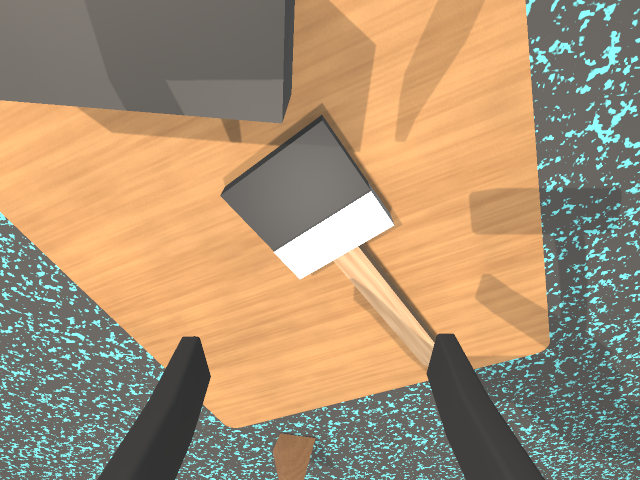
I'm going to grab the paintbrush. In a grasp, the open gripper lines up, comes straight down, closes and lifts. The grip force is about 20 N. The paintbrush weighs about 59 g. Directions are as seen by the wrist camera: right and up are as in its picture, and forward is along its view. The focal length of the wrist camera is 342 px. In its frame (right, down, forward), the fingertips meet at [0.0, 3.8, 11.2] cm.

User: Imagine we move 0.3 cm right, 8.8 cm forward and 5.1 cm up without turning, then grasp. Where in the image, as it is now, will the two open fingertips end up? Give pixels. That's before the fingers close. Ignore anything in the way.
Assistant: [261, 218] and [387, 217]

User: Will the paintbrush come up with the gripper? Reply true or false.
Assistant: false

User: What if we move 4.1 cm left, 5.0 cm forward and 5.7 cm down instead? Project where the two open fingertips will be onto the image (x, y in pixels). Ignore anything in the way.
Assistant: [155, 441] and [311, 439]

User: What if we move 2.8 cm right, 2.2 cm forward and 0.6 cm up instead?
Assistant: [295, 323] and [483, 321]

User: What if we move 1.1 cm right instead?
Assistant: [240, 358] and [465, 355]

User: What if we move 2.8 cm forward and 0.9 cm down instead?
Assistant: [228, 355] and [409, 353]

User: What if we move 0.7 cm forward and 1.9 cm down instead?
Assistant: [212, 406] and [424, 403]

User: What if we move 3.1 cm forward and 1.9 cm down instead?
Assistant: [230, 377] and [407, 375]
